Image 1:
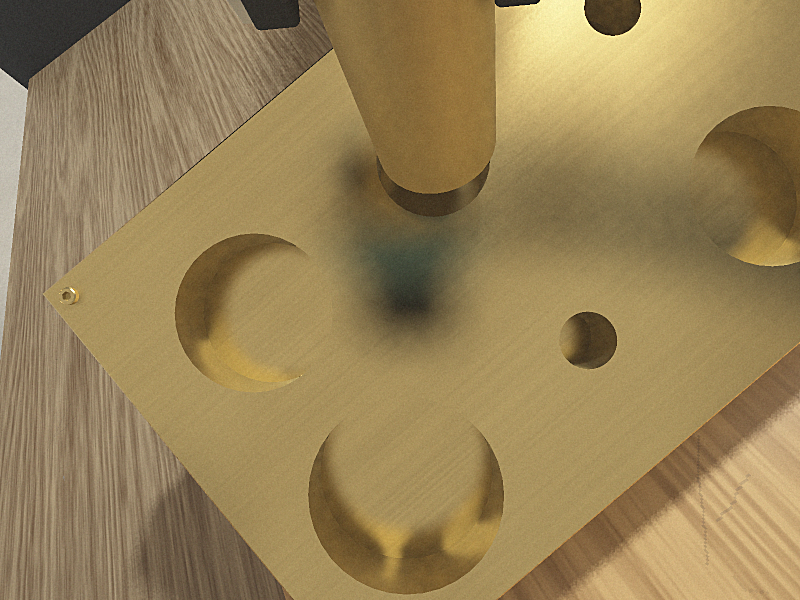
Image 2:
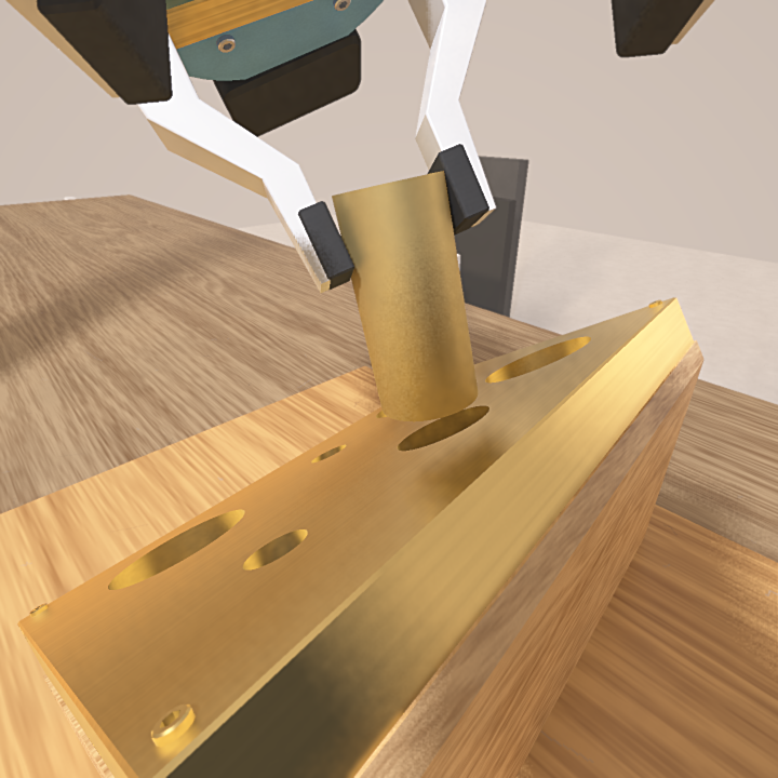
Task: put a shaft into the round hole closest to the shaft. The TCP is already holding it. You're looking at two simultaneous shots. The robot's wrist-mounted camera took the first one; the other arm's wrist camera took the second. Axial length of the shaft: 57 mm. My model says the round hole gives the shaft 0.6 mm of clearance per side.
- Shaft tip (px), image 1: (435, 141)
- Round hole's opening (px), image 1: (433, 160)
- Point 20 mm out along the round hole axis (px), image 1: (438, 128)
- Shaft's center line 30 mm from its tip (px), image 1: (413, 29)
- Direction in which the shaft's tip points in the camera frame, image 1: [0.20, 0.31, 0.93]
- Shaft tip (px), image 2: (429, 398)
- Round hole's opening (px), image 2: (442, 427)
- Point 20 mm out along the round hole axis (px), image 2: (413, 363)
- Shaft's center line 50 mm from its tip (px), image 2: (393, 213)
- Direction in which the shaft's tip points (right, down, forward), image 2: [0.20, 0.91, 0.37]
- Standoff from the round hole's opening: 9 mm
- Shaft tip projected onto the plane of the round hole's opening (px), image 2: (442, 428)
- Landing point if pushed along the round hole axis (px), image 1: (433, 155)
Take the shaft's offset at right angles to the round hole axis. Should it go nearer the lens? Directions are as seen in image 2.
No
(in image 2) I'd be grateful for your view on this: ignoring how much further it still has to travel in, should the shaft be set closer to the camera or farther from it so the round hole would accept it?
farther
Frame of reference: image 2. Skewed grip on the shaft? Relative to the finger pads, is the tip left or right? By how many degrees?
Left, 9.2°
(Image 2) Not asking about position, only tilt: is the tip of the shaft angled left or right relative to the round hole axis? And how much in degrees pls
Left, 12.2°
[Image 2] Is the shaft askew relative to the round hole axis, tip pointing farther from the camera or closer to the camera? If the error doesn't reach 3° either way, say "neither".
Farther
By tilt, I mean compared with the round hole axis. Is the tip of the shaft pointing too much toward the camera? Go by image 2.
No
